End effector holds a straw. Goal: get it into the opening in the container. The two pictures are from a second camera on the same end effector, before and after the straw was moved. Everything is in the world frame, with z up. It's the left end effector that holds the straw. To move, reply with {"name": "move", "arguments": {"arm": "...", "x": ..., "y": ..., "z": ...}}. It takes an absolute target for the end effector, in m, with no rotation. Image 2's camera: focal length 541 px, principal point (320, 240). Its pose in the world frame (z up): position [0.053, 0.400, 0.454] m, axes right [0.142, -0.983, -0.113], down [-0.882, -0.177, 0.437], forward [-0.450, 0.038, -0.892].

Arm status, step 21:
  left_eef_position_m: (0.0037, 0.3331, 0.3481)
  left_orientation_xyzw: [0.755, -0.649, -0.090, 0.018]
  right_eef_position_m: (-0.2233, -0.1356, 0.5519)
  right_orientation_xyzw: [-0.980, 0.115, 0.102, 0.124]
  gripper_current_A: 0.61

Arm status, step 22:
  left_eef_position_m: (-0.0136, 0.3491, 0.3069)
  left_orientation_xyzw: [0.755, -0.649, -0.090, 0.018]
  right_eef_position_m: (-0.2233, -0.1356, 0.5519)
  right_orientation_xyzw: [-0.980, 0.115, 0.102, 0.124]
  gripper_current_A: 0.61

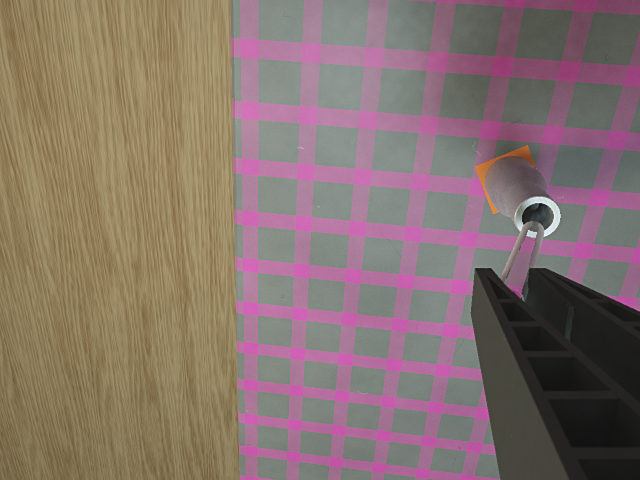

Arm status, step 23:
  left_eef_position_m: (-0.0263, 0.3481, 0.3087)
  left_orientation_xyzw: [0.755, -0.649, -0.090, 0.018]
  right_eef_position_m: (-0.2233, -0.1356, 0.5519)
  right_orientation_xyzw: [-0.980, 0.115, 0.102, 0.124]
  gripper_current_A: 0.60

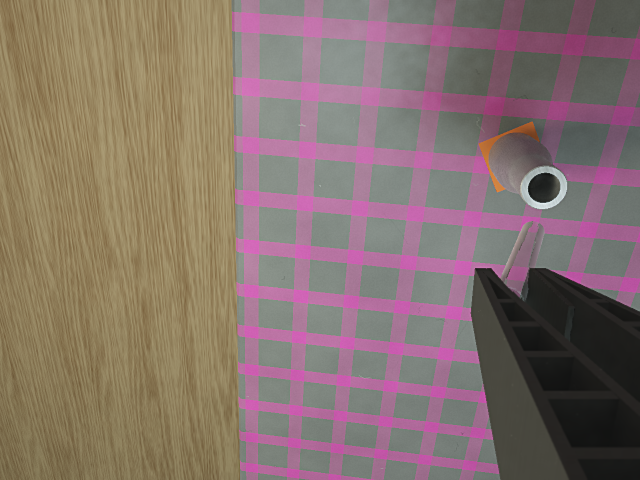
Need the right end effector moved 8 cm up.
{"name": "move", "arguments": {"arm": "right", "x": -0.2233, "y": -0.1356, "z": 0.6319}}
